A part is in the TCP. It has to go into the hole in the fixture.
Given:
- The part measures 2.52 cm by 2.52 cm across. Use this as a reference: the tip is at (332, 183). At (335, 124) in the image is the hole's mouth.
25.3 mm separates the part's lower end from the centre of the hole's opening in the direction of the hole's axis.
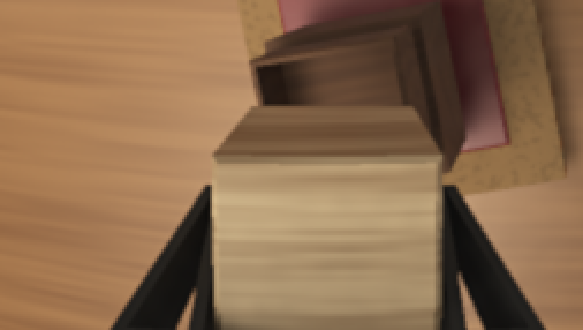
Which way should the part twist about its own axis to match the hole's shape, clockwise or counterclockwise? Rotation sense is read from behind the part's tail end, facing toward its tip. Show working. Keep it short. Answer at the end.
Across its tip, its midline runs from (257, 183) to (407, 182)
Matched to the hole, that would run from (259, 196) to (406, 169)
So it's rolled about 11° clockwise
=> Counterclockwise
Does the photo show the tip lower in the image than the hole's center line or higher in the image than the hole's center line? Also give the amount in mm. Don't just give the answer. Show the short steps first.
Tip at (332, 183), hole at (335, 124)
Gap along the axis ≈ 25.3 mm
Pushed straight in, it lands at (367, 145)
Its miss has a component of 19.3 px down in the image
Scale that way ≈ 5.19 px/mm
Offset = 19.3 / 5.19 = 3.7 mm
=> Lower, 3.7 mm
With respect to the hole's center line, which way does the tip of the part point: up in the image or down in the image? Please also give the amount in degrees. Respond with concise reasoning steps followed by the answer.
Tip at (332, 183)
30 mm back along its center line: (329, 231)
If it were straight, that would be at (272, 246)
The difference has a component of 18.0 px up in the image
At about 7.19 px/mm, that's 18.0 / 7.19 = 2.5 mm
Its tail end leans asin(2.5 / 30) = 5° that way, so its tip points down in the image
=> Down, 5 degrees
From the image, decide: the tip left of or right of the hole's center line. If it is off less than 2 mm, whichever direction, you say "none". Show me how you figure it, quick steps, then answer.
Tip at (332, 183), hole at (335, 124)
Gap along the axis ≈ 25.3 mm
Pushed straight in, it lands at (367, 145)
Its miss has a component of 32.5 px right
Scale that way ≈ 5.27 px/mm
Offset = 32.5 / 5.27 = 6.2 mm
=> Right
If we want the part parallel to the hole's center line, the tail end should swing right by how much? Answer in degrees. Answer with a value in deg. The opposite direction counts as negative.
-14
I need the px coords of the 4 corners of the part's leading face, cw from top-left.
(257, 110), (407, 109), (407, 253), (258, 253)
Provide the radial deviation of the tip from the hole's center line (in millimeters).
7.2 mm
